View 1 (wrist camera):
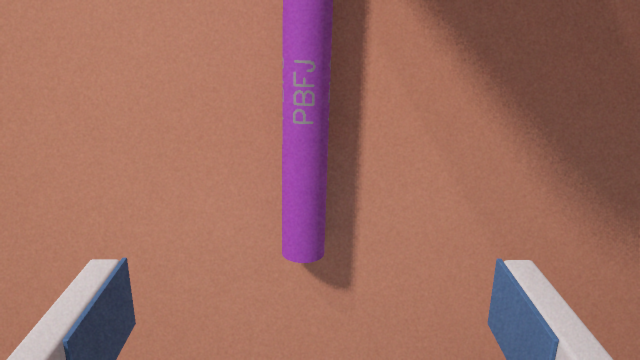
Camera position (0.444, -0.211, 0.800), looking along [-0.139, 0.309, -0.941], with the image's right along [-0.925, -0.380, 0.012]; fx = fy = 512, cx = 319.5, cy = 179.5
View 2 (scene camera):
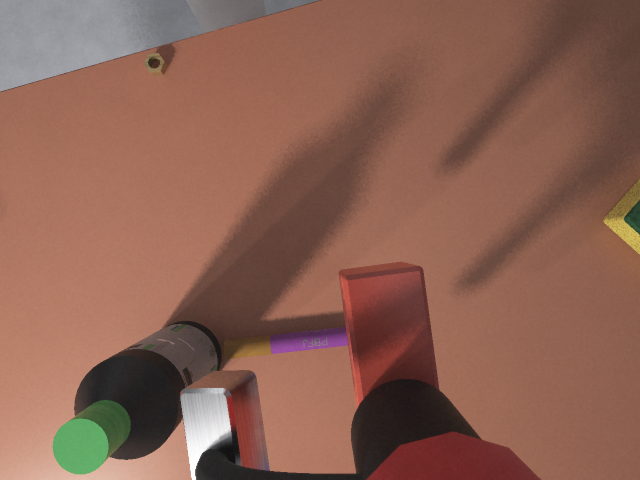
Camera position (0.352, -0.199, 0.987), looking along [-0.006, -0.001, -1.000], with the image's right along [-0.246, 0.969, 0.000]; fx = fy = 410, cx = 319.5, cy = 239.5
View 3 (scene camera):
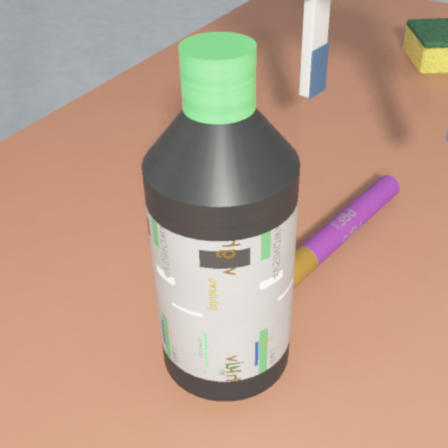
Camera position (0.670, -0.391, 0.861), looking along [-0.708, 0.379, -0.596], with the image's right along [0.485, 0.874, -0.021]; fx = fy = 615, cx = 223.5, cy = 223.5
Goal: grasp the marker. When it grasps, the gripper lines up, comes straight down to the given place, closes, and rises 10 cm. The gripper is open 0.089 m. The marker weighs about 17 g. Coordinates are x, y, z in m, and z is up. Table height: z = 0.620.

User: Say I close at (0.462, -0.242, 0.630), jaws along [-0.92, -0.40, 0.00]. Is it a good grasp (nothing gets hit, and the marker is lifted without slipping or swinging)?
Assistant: No.
